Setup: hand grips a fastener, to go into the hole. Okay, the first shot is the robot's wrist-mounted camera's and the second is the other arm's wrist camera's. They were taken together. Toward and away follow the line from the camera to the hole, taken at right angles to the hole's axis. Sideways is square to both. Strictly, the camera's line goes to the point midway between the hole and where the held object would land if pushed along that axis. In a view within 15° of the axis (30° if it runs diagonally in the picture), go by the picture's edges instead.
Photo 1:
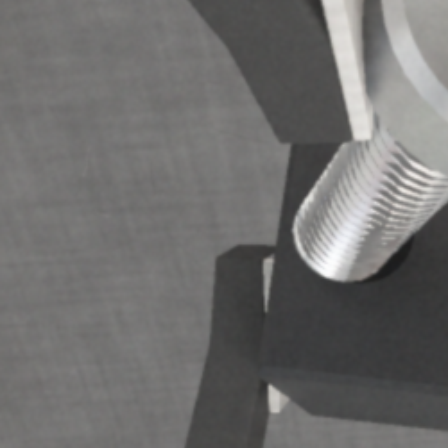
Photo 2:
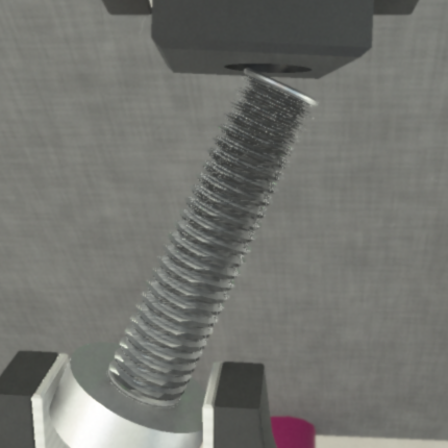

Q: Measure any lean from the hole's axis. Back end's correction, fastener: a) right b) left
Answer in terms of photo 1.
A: b

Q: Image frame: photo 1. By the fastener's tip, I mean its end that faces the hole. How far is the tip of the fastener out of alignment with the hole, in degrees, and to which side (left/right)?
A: 22 degrees, left

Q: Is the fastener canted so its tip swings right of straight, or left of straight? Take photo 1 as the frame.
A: Left

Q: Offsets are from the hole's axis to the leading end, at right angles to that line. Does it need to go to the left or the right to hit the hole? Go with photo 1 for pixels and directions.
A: right

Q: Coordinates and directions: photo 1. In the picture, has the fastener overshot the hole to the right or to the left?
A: It has overshot to the left.
